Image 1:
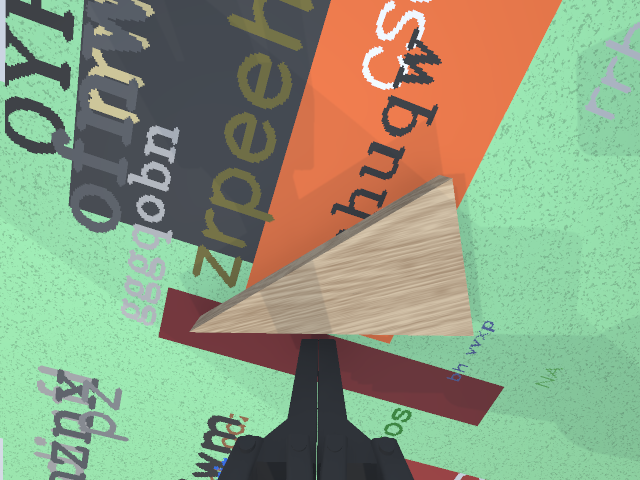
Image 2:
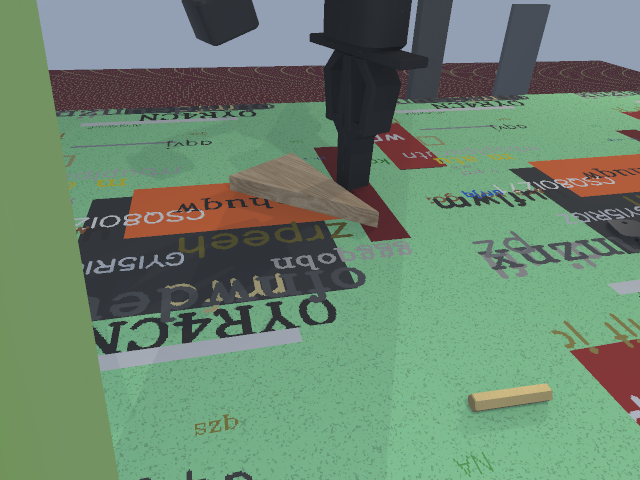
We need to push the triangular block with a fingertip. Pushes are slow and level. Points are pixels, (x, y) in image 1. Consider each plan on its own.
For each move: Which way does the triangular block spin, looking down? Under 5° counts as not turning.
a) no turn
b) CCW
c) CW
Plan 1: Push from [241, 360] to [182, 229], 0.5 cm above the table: c
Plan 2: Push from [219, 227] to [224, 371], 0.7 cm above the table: b
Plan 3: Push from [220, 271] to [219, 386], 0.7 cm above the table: b
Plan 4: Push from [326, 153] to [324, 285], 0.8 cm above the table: b
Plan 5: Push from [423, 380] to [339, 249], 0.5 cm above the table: a
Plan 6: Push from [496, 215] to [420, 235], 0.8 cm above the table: b
